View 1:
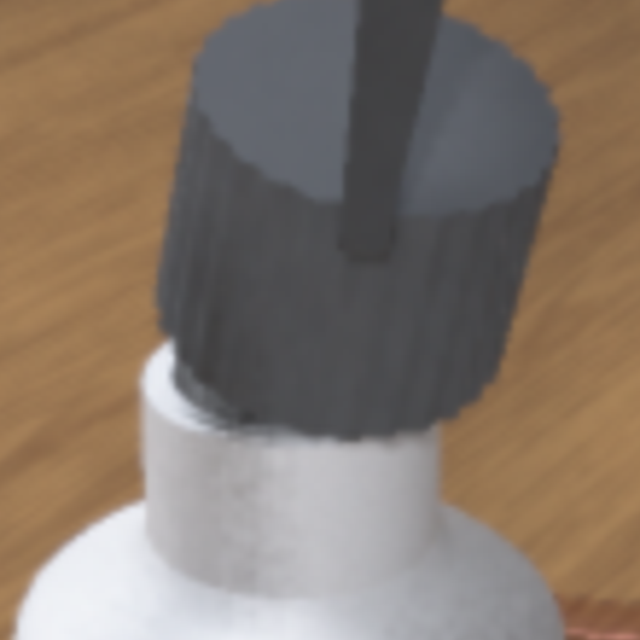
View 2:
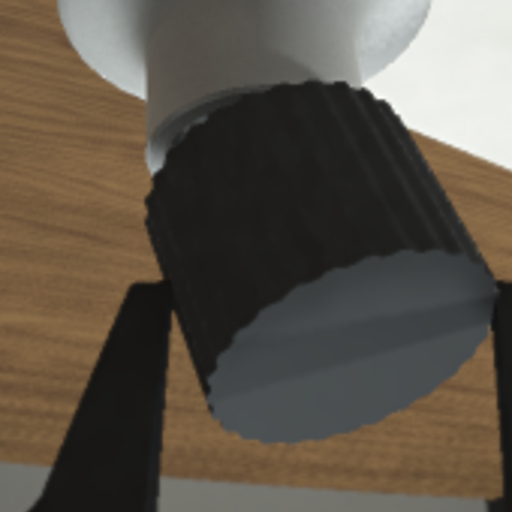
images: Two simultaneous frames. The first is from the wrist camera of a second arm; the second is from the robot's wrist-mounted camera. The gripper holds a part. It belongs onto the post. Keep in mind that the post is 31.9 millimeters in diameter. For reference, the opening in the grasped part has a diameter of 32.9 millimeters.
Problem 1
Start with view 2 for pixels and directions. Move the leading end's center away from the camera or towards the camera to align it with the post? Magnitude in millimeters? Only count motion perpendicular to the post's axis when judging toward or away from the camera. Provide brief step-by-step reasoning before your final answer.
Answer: View 2: leading end at x=279, y=188, post at x=258, y=157
View 1: leading end at x=330, y=315, post at x=292, y=371
Let g be the gap along the axis, d the offset away from view 2's camera, and s the offset to the right in view 2
s ≈ 2.5 mm
In view 2 it looks 4.3 mm out along the axis: 0.83 g + 0.55 d - 0.01 s = 4.3
In view 1 it looks 3.9 mm across the axis (right is positive): -1.0 d - 0.05 s = 3.9
Solving: g = 7.9 mm, d = -4.0 mm
So: Away, 4.0 mm

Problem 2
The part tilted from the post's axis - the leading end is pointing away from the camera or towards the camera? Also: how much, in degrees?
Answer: Away, 10 deg

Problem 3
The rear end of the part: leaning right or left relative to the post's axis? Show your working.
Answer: Leading end at x=279, y=188
20 mm back along its center line: x=332, y=301
If it were straight, that would be at x=291, y=323
The difference has a component of 41.8 px right
At about 8.08 px/mm, that's 41.8 / 8.08 = 5.2 mm
Its rear end leans asin(5.2 / 20) = 15° that way, so its leading end points left
So: Right

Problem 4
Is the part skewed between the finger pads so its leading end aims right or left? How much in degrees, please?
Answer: Left, 21 deg
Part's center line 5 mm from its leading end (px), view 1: x=338, y=278
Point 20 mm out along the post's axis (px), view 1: x=293, y=197
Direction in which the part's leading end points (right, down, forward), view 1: [-0.17, 0.83, 0.53]
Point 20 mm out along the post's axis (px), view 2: x=268, y=283
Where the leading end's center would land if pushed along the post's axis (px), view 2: x=275, y=139
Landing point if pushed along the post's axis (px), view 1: x=329, y=383

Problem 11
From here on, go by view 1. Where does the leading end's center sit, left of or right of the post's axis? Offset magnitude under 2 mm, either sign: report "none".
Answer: Right
